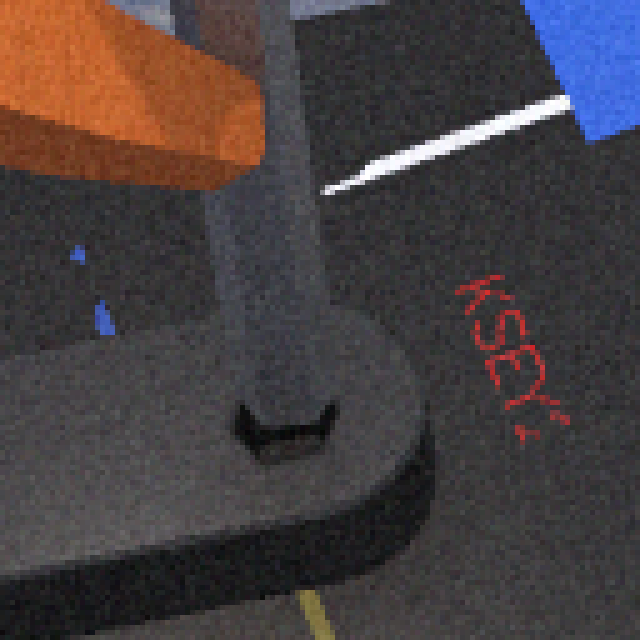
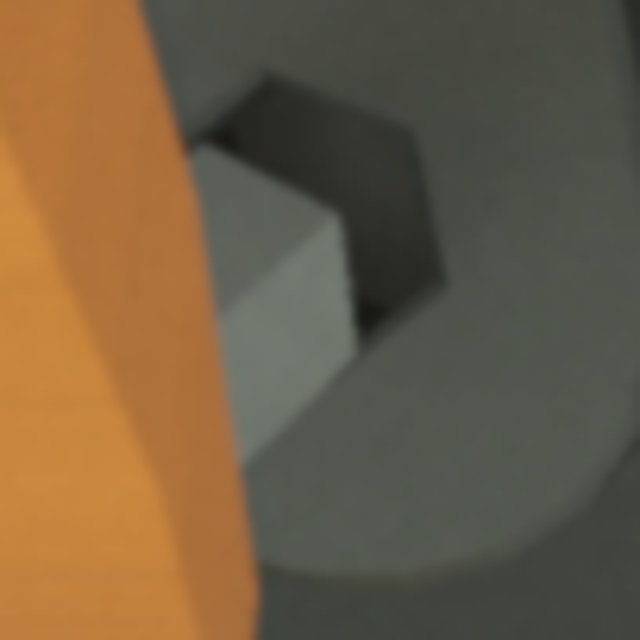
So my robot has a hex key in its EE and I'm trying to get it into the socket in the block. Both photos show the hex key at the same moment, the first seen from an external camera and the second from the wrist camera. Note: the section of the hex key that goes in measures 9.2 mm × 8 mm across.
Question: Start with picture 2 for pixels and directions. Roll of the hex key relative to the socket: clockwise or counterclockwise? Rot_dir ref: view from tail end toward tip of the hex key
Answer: Clockwise
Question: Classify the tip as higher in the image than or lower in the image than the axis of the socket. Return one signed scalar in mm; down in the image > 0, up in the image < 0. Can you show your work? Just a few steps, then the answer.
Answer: Tip at [228, 283], socket at [294, 225]
Gap along the axis ≈ 5.9 mm
Pushed straight in, it lands at [271, 253]
Its miss has a component of 27.9 px down in the image
Scale that way ≈ 29.81 px/mm
Offset = 27.9 / 29.81 = 0.9 mm
=> 0.9
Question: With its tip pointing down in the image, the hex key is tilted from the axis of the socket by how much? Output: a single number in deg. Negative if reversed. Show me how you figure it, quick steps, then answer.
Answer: Tip at [228, 283]
10 mm back along its center line: [152, 347]
If it were straight, that would be at [150, 336]
The difference has a component of 10.2 px down in the image
At about 32.25 px/mm, that's 10.2 / 32.25 = 0.3 mm
Its tail end leans asin(0.3 / 10) = 2° that way, so its tip points up in the image
=> -2
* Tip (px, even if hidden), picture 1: [287, 389]
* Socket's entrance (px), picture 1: [284, 416]
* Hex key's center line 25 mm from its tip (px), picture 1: [264, 234]
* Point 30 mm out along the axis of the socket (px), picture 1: [244, 233]
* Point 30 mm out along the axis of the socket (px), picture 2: [51, 391]
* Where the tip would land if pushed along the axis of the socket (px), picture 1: [295, 424]
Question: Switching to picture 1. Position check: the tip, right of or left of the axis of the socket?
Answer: Right
